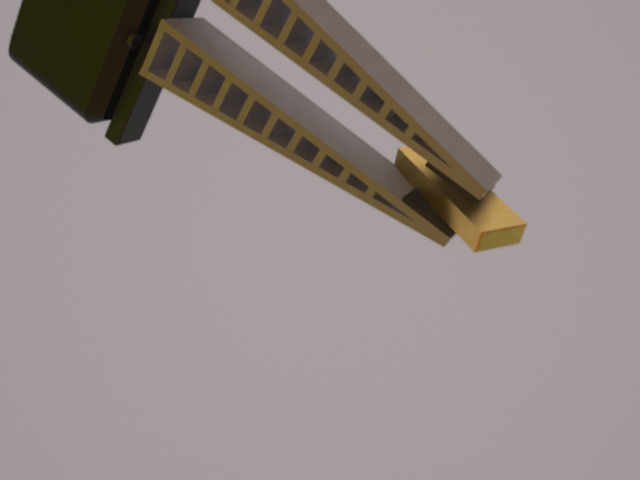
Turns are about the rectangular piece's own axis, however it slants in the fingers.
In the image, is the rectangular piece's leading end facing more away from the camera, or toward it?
Toward
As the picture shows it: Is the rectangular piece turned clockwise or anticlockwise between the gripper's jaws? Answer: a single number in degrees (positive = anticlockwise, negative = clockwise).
19
